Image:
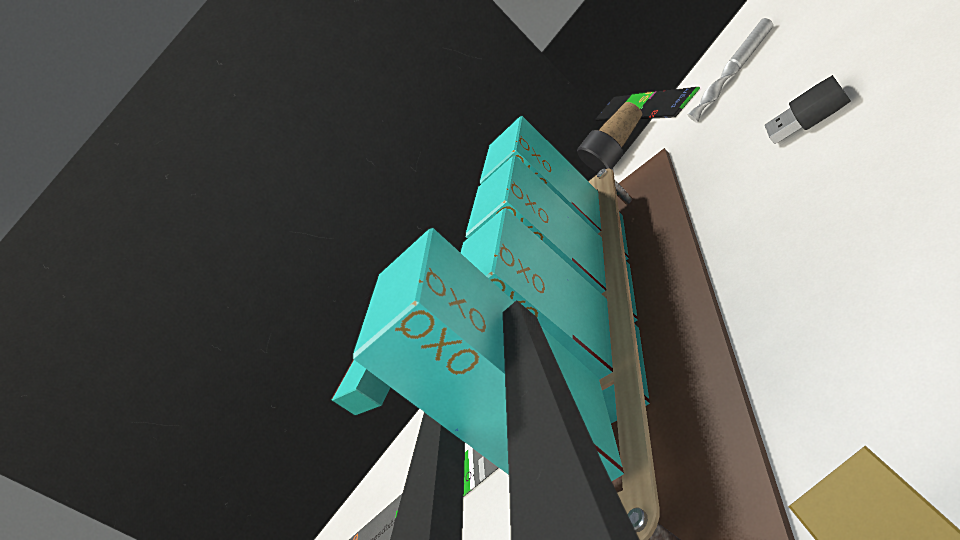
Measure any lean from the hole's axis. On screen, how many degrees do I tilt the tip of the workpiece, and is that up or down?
2°, up
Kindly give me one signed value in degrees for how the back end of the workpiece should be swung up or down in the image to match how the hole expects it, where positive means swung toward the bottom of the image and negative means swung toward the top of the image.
+2°
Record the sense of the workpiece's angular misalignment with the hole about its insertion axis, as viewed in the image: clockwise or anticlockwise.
anticlockwise
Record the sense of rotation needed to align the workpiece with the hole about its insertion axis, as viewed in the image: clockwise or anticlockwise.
clockwise
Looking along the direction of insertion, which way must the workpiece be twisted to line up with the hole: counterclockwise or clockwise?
clockwise
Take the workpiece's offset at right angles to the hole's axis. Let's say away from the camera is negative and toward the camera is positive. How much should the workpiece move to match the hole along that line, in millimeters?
-1.7 mm
